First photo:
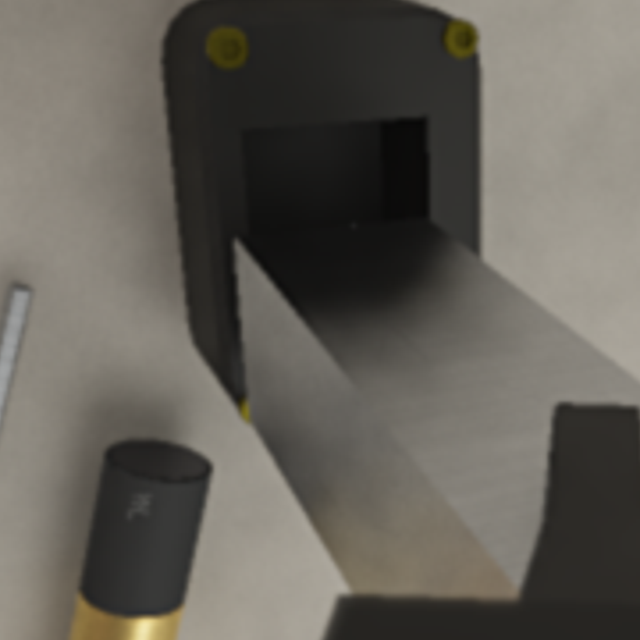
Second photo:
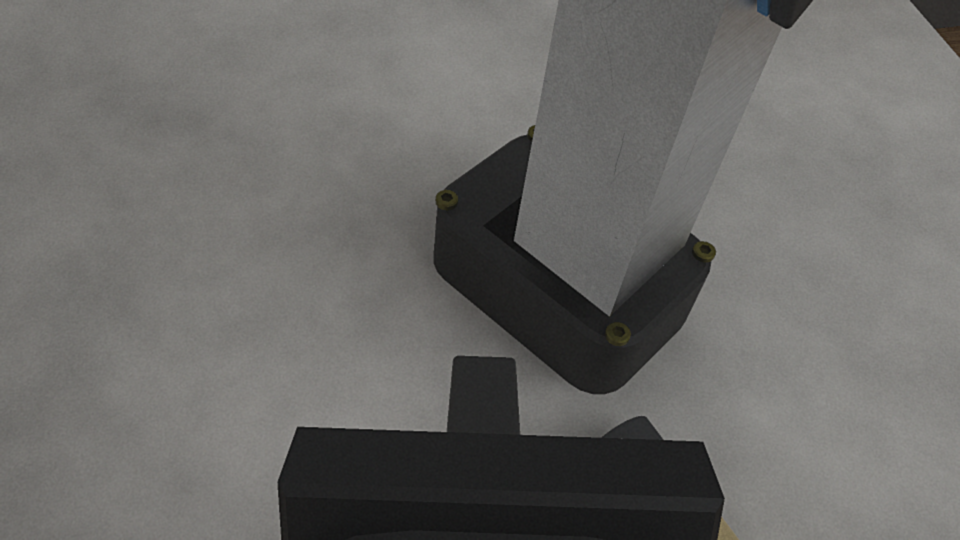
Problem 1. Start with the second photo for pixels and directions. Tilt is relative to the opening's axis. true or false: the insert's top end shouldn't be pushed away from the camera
false

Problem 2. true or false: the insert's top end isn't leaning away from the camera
true

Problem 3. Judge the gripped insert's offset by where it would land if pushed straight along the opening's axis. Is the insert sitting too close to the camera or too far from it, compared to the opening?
Too close

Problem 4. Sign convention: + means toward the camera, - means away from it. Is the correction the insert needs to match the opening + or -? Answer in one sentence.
The correction is -.

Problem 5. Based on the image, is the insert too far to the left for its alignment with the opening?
No
